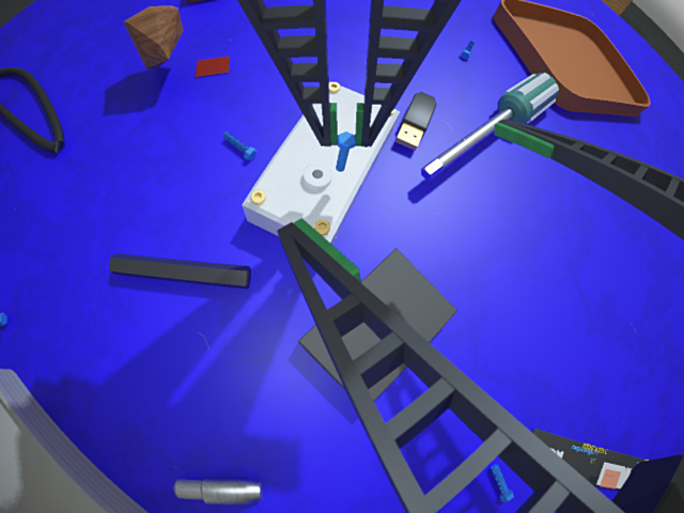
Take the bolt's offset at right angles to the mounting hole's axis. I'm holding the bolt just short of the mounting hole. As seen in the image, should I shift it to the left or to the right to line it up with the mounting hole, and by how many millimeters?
To the left, 9 mm

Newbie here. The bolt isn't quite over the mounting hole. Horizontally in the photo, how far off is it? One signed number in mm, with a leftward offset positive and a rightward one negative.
-9 mm
